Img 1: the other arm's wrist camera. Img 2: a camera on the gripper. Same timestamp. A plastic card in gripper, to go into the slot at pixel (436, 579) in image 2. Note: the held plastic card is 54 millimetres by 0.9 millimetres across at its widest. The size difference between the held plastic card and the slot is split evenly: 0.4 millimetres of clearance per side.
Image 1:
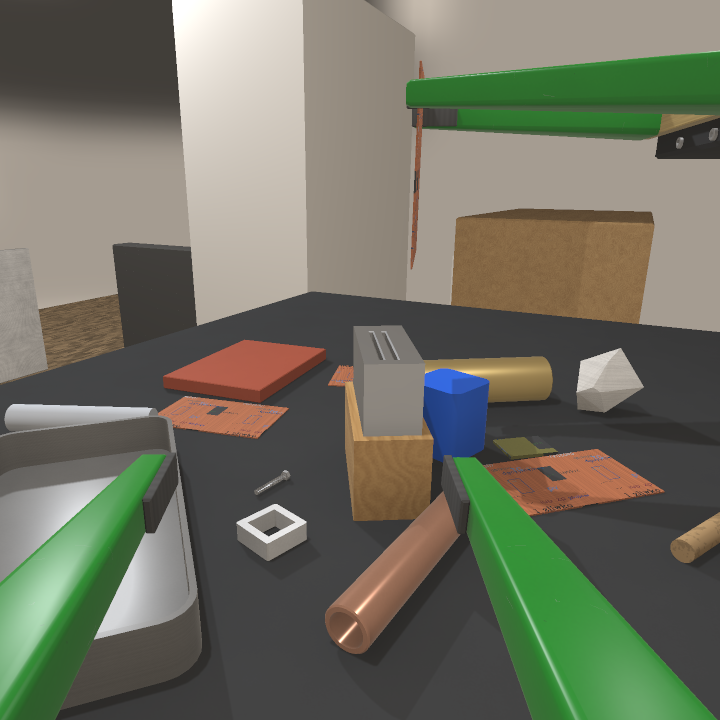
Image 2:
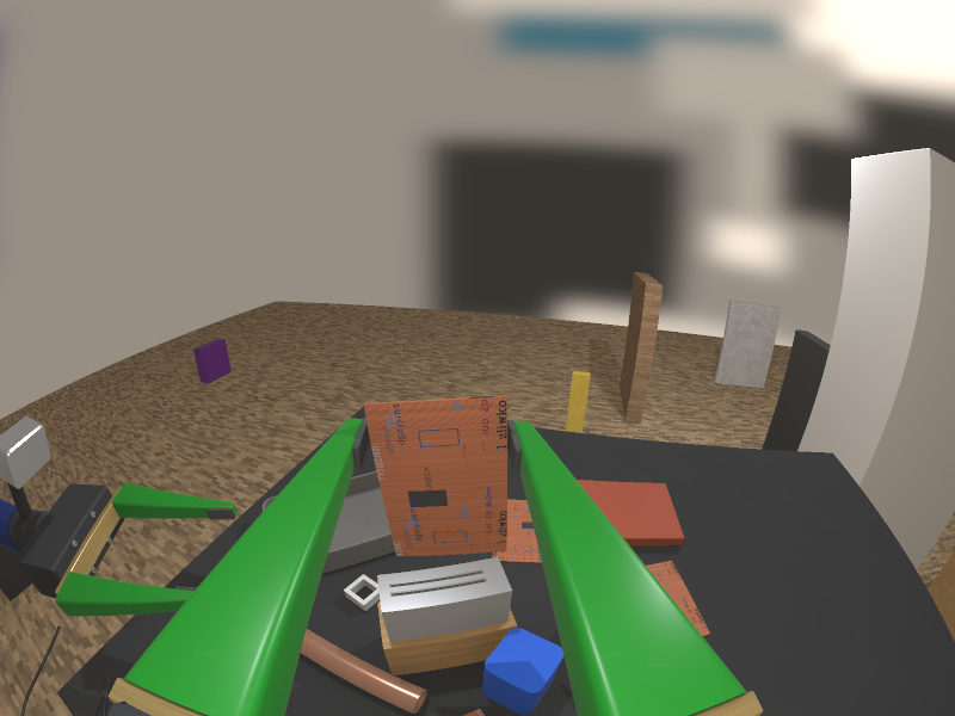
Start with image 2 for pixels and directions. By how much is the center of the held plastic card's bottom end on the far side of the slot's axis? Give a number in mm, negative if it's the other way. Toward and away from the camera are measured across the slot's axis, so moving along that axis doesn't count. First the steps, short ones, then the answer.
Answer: Image 2: lower end at [451, 554], slot at [436, 579]
Image 1: lower end at [413, 259], slot at [376, 344]
Let g be the gap along the axis, d the offset away from image 2's camera, and s the offset to the right in image 2
s ≈ 8.7 mm
In image 2 it looks 12.0 mm out along the axis: 0.61 g + 0.79 d - 0.02 s = 12.0
In image 1 it looks 43.3 mm out along the axis: 0.96 g + 0.01 d + 0.26 s = 43.3
Solving: g = 42.9 mm, d = -17.7 mm
Final answer: -17.7

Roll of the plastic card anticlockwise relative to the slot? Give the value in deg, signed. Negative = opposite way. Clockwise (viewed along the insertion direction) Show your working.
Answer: Across its lower end, its midline runs from [399, 555] to [503, 550]
Matched to the slot, that would run from [399, 563] to [501, 543]
So it's rolled about 12° clockwise
Final answer: -12

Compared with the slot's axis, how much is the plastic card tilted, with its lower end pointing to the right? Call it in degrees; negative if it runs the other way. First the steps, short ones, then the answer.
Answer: Lower end at [451, 554]
50 mm back along its center line: [442, 476]
If it were straight, that would be at [449, 475]
The difference has a component of 6.9 px to the left
At about 2.41 px/mm, that's 6.9 / 2.41 = 2.9 mm
Its back end leans asin(2.9 / 50) = 3° that way, so its lower end points to the right
Final answer: 3

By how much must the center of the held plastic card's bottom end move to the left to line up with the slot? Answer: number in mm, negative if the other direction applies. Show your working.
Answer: Lower end at [451, 554], slot at [436, 579]
Gap along the axis ≈ 42.8 mm
Pushed straight in, it lands at [453, 602]
Its miss has a component of 15.2 px to the right
Scale that way ≈ 1.75 px/mm
Offset = 15.2 / 1.75 = 8.7 mm
Final answer: 8.7
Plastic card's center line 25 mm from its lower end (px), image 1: [415, 208]
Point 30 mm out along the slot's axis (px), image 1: [377, 286]
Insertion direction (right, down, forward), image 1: [-0.01, 0.95, 0.30]
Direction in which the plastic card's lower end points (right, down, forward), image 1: [-0.01, 0.94, 0.35]
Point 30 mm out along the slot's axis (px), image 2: [434, 546]
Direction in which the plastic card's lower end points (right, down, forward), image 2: [0.05, 0.93, 0.35]
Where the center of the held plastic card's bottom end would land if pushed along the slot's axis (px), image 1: [410, 340]

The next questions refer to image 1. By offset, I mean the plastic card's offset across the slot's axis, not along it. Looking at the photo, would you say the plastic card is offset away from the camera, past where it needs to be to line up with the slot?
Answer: Yes

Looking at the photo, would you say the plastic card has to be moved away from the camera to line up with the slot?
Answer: No

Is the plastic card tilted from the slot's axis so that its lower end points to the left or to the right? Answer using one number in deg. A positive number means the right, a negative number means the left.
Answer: 0
